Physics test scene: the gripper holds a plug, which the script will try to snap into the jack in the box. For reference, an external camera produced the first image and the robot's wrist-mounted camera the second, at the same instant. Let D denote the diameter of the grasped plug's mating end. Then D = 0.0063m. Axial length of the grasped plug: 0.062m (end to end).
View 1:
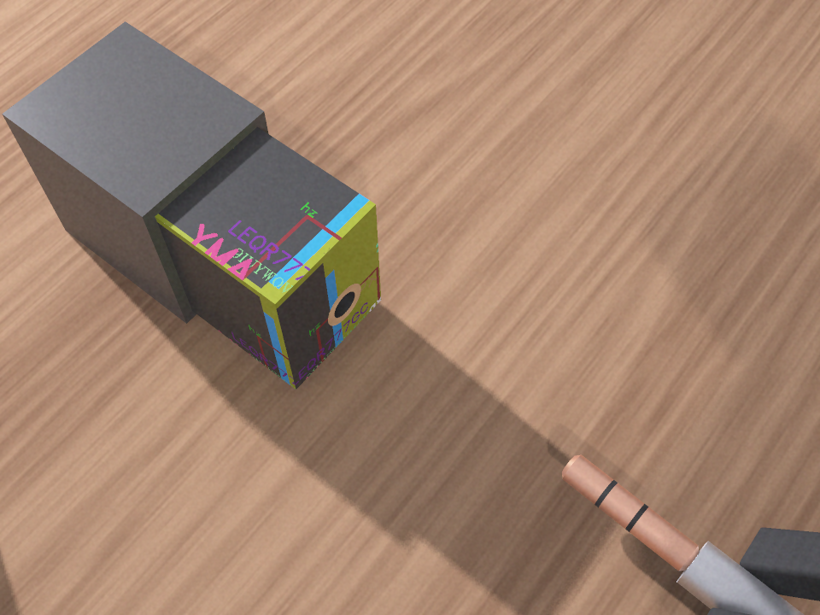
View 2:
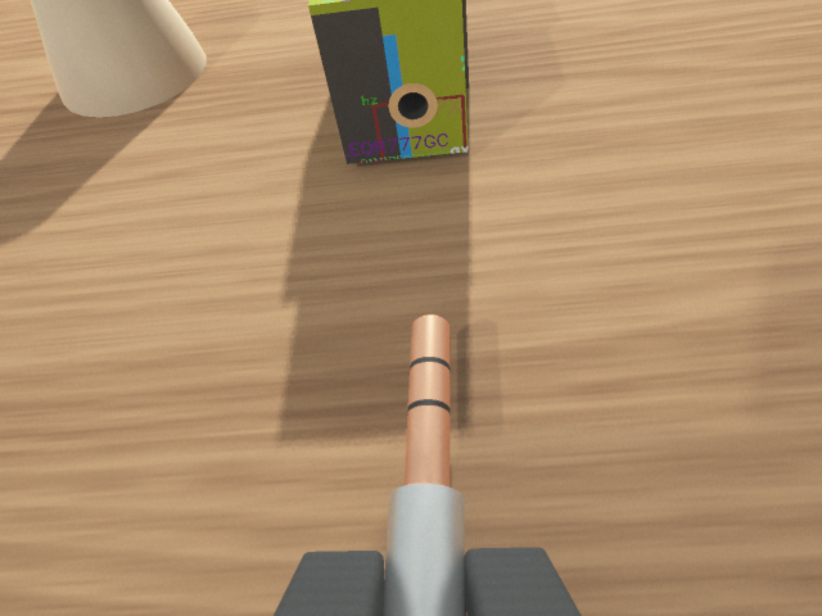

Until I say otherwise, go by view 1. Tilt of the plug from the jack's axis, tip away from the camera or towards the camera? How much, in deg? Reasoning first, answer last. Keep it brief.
If it were straight, the plug would be seen about 84° from end-on
It's seen about 83° from end-on
Its back end leans 84 - 83 = 1° towards the camera, so its tip points away from the camera
So: away, 1 degree

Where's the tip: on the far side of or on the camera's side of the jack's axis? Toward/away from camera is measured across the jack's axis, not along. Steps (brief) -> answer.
View 1: tip at (568, 464), jack at (344, 304)
View 2: tip at (430, 322), jack at (413, 106)
Let g be the gap along the axis, d the offset away from view 1's camera, and s the offset downward in view 1
s ≈ 0.2 mm
In view 1 it looks 56.3 mm out along the axis: 0.93 g + 0.37 d = 56.3
In view 2 it looks 34.3 mm out along the axis: 0.52 g + 0.76 d + 0.39 s = 34.3
Solving: g = 58.6 mm, d = 5.0 mm
So: far side

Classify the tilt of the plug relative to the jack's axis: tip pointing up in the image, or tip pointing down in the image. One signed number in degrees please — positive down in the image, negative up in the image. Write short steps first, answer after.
Tip at (568, 464)
30 mm back along its center line: (692, 561)
If it were straight, that would be at (696, 555)
The difference has a component of 7.6 px down in the image
At about 5.14 px/mm, that's 7.6 / 5.14 = 1.5 mm
Its back end leans asin(1.5 / 30) = 3° that way, so its tip points up in the image
So: -3
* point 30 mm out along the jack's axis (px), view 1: (453, 381)
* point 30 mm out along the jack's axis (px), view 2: (415, 192)
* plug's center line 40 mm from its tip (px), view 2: (424, 576)
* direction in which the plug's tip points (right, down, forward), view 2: [0.04, -0.79, 0.62]
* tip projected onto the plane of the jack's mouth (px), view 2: (422, 123)
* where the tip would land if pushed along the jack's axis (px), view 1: (350, 309)
